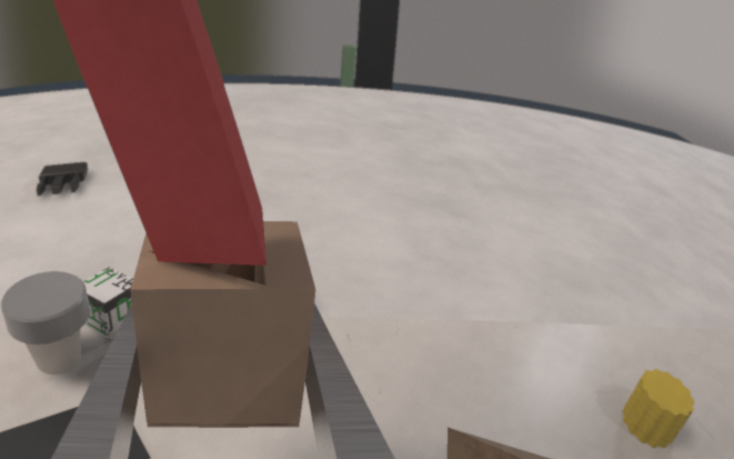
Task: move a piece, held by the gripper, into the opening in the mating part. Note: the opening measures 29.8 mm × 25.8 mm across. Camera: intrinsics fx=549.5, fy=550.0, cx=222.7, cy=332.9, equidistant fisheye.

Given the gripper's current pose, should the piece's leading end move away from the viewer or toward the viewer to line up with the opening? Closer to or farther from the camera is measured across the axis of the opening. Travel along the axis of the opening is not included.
Away
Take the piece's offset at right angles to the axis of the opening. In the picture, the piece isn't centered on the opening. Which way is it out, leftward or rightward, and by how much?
Rightward, 1.1 mm
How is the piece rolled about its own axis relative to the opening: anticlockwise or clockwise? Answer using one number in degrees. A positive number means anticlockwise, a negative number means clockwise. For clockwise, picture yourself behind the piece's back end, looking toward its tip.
-2.0
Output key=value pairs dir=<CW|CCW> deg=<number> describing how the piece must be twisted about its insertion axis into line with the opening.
dir=CCW deg=2.0
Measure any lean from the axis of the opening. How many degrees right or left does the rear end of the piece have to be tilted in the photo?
17.1° right.
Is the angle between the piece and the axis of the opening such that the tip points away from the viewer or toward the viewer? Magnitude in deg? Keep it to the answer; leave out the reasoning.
1.1 degrees toward
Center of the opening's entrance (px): (223, 250)
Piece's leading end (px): (227, 243)
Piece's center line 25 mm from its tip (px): (191, 138)
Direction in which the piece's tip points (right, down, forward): [0.29, 0.78, 0.55]
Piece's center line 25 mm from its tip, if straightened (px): (228, 133)
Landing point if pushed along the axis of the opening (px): (227, 263)
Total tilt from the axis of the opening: 17.2 degrees
